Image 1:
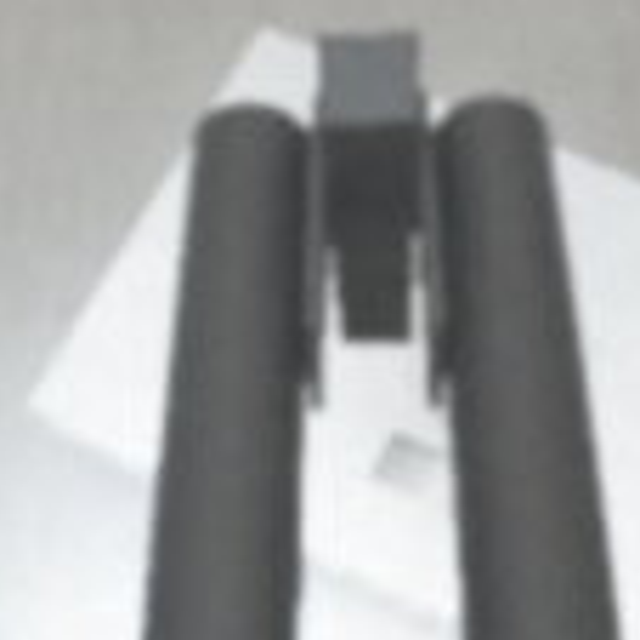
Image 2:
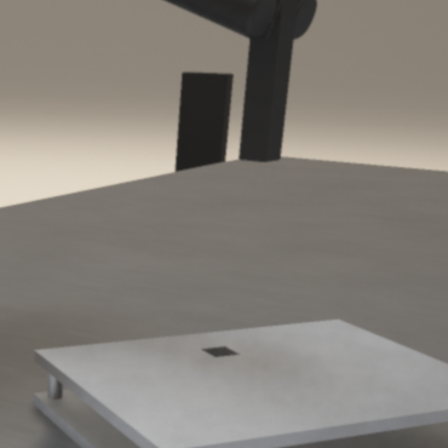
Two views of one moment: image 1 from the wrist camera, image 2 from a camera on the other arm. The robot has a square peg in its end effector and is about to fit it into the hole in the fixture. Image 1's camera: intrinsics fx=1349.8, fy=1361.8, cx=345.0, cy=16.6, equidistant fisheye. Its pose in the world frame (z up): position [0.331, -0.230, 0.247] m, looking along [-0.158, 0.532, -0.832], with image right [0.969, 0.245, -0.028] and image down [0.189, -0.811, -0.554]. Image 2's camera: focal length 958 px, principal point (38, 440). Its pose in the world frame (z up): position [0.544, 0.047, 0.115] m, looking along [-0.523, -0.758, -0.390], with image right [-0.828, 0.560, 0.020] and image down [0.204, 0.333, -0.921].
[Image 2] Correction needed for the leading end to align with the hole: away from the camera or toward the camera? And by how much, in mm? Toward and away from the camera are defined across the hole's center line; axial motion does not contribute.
toward, 1.9 mm
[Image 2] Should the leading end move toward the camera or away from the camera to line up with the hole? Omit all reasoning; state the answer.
toward
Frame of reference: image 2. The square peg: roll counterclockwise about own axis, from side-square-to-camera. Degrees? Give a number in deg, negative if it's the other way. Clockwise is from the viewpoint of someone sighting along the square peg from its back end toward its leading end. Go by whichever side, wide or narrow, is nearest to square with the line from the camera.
-28
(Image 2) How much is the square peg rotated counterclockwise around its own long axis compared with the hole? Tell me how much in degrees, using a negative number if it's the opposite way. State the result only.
27
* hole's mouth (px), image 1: (405, 466)
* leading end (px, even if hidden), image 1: (375, 312)
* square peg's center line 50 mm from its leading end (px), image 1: (370, 128)
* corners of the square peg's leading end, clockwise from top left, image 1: (342, 283), (406, 282), (408, 342), (343, 343)
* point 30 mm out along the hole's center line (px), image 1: (408, 415)
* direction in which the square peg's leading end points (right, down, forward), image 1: [0.03, 0.55, 0.83]
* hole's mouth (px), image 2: (220, 351)
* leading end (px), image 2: (259, 160)
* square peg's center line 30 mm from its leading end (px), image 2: (270, 55)
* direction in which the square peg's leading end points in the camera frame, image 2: [-0.02, 0.92, 0.39]
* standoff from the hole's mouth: 61.8 mm
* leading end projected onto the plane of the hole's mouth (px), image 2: (239, 351)
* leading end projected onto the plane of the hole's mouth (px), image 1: (377, 441)
